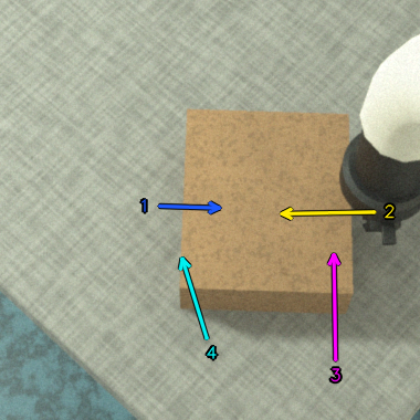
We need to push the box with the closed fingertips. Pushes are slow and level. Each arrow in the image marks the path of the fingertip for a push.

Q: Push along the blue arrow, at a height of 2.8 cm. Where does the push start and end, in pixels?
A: From (159, 206) to (218, 207)

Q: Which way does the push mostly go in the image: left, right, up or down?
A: right

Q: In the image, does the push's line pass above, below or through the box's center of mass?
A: Through it

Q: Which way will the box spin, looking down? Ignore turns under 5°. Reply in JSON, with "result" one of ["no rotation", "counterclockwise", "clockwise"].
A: {"result": "no rotation"}
